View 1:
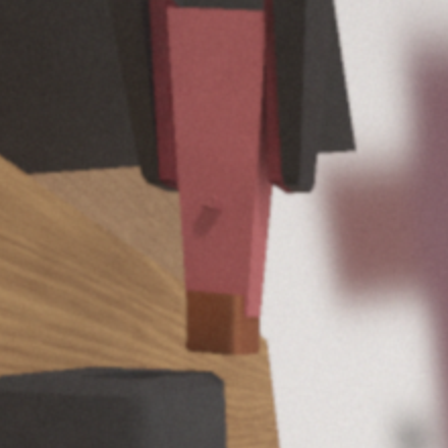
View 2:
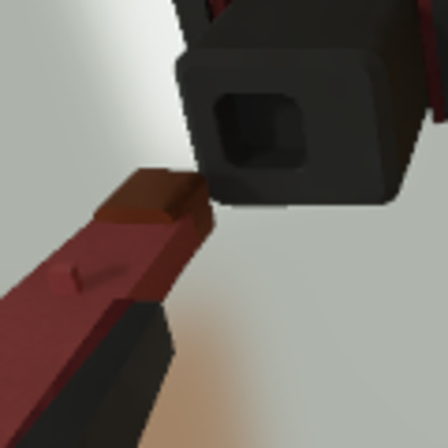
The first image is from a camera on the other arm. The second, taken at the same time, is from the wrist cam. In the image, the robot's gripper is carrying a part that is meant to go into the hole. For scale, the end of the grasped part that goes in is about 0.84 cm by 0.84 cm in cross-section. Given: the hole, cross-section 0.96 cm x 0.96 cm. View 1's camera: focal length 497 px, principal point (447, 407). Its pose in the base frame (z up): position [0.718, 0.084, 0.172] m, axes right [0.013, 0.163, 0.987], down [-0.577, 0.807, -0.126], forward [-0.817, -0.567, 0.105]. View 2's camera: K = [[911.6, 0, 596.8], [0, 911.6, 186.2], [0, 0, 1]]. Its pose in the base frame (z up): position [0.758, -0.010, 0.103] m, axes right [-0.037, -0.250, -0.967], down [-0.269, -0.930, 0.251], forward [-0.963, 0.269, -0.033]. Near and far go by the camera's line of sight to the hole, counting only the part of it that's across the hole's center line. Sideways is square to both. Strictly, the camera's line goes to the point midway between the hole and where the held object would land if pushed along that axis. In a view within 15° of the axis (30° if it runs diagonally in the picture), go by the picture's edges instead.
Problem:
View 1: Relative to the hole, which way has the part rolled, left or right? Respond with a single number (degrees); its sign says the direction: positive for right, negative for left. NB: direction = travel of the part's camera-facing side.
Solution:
-1
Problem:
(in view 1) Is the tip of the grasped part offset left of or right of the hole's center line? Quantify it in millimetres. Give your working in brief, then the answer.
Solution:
Tip at (224, 352), hole at (132, 374)
Gap along the axis ≈ 3.2 mm
Pushed straight in, it lands at (224, 372)
Its miss has a component of 92.0 px right
Scale that way ≈ 7.62 px/mm
Offset = 92.0 / 7.62 = 12.1 mm
So: 12.1 mm right
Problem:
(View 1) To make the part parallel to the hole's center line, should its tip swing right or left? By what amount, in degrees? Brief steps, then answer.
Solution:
Tip at (224, 352)
30 mm back along its center line: (227, 143)
If it were straight, that would be at (215, 143)
The difference has a component of 11.1 px right
At about 7.74 px/mm, that's 11.1 / 7.74 = 1.4 mm
Its back end leans asin(1.4 / 30) = 3° that way, so its tip points left
So: 3 degrees right
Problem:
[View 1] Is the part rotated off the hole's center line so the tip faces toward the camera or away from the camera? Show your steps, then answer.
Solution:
If it were straight, the part would be seen about 87° from end-on
It's seen about 85° from end-on
Its back end leans 87 - 85 = 2° toward the camera, so its tip points away from the camera
So: Away
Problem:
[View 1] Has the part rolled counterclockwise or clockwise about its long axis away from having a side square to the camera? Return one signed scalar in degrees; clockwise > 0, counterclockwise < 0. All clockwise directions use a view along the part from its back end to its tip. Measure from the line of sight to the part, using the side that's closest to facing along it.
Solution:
29
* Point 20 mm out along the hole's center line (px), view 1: (122, 228)
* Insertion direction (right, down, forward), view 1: [-0.03, 0.99, 0.16]
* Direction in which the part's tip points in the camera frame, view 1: [-0.09, 0.98, 0.17]
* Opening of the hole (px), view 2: (262, 133)
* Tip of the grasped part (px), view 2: (176, 199)
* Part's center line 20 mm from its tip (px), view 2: (82, 306)
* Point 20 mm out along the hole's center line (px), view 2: (197, 228)
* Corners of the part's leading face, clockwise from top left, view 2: (133, 167), (203, 170), (217, 230), (149, 227)
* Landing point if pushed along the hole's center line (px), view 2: (186, 185)
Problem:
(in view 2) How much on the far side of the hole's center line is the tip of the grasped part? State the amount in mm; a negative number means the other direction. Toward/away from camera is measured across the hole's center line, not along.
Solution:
11.6
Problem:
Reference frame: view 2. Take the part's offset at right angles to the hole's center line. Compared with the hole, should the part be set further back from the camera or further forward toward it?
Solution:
Further forward
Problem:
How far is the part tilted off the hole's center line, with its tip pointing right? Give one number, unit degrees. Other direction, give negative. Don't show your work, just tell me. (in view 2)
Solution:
3
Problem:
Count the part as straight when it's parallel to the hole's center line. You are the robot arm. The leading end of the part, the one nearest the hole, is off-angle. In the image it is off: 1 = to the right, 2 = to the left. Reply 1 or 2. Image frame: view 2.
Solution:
1
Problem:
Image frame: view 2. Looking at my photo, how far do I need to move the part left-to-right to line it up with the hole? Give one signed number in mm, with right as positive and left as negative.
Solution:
+3.3 mm
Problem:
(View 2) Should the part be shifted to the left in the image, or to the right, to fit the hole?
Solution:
It should be shifted to the right.
